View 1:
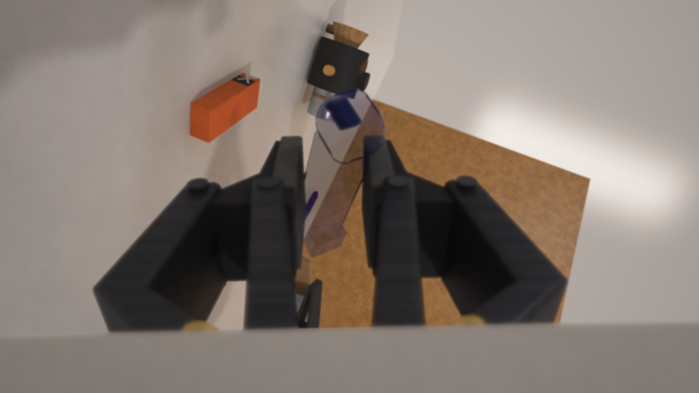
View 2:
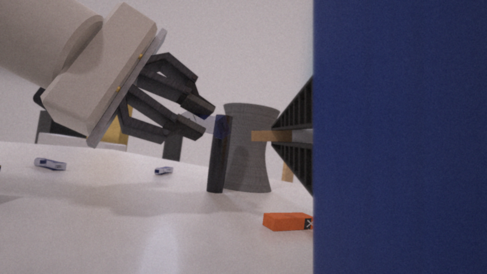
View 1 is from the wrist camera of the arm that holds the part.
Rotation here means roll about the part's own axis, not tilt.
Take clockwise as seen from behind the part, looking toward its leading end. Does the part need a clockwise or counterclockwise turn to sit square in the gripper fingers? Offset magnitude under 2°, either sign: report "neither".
Clockwise
